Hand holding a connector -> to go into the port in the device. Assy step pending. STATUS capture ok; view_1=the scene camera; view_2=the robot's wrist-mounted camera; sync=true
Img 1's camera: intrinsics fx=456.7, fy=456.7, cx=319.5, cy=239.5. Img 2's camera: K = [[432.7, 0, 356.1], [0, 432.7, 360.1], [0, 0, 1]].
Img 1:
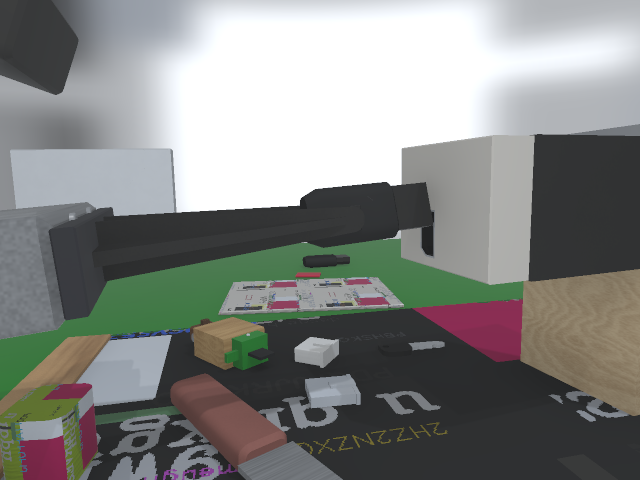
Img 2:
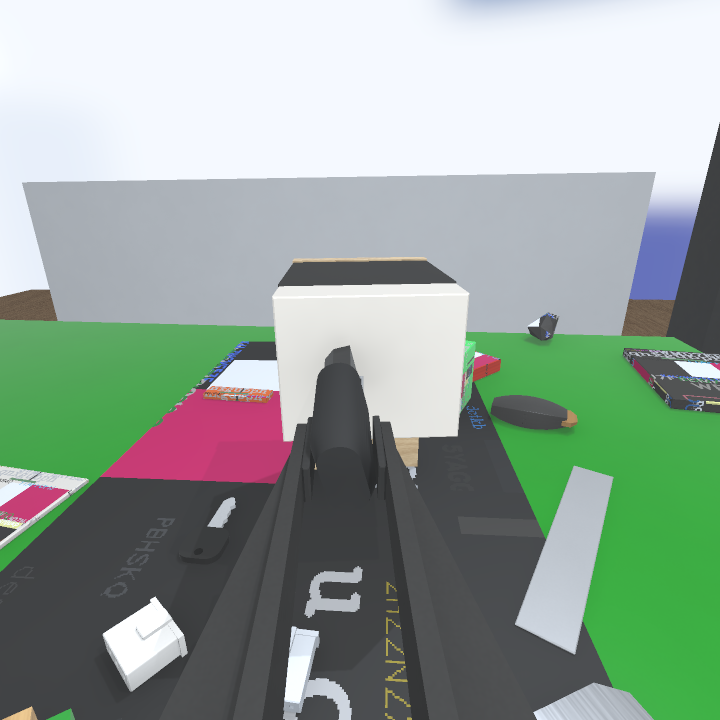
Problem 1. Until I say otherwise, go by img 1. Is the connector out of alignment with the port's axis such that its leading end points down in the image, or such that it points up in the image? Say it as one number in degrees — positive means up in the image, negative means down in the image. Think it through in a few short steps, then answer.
Leading end at (424, 205)
20 mm back along its center line: (383, 210)
If it were straight, that would be at (383, 207)
The difference has a component of 3.3 px down in the image
At about 2.36 px/mm, that's 3.3 / 2.36 = 1.4 mm
Its tail end leans asin(1.4 / 20) = 4° that way, so its leading end points up in the image
Answer: +4

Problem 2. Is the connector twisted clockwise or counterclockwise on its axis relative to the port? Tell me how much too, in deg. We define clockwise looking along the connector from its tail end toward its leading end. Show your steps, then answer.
Across its leading end, its midline runs from (420, 184) to (428, 226)
Matched to the port, that would run from (423, 183) to (425, 226)
So it's rolled about 13° counterclockwise
Answer: 13 degrees counterclockwise

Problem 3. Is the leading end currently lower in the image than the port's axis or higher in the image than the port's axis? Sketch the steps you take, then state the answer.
Leading end at (424, 205), port at (427, 233)
Gap along the axis ≈ 0.8 mm
Pushed straight in, it lands at (426, 205)
Its miss has a component of 27.8 px up in the image
Scale that way ≈ 2.28 px/mm
Offset = 27.8 / 2.28 = 12.2 mm
Answer: Higher
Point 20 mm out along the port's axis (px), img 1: (386, 235)
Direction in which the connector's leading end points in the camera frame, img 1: [0.94, -0.13, 0.31]
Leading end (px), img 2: (343, 372)
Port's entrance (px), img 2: (347, 403)
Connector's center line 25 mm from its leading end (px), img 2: (343, 411)
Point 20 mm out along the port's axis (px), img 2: (349, 432)
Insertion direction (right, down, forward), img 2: [-0.04, -0.35, 0.94]
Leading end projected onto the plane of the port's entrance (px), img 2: (343, 371)

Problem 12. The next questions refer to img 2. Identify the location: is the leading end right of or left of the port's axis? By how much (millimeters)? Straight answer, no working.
1.1 mm left

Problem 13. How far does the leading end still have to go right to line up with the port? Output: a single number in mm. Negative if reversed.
+1.1
